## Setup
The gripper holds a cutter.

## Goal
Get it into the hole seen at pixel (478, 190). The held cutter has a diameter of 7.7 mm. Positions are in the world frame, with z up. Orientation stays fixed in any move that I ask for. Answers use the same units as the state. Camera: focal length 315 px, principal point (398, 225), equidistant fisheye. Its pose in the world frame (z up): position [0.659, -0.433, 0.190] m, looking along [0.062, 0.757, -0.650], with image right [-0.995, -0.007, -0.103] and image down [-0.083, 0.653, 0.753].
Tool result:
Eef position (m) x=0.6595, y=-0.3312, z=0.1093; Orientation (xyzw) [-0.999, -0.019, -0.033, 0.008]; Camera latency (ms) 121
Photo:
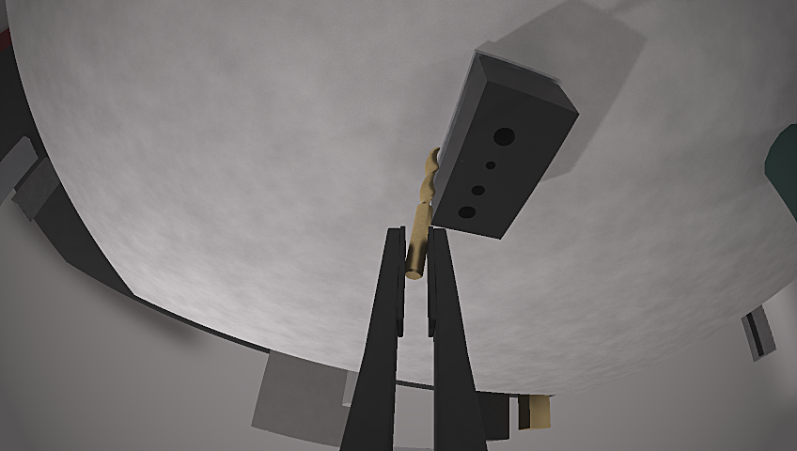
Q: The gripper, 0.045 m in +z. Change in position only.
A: x=0.0000, y=0.0000, z=0.0450

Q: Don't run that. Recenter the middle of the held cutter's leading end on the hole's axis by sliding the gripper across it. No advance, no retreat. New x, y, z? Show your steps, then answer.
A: Now at x=0.6595, y=-0.3312, z=0.1093
Move by x=-0.0298, y=0.0281, z=0.0000
x: 0.6595 - 0.0298 = 0.6297
y: -0.3312 + 0.0281 = -0.3031
z: 0.1093 + 0.0000 = 0.1093
So: x=0.6297, y=-0.3031, z=0.1093
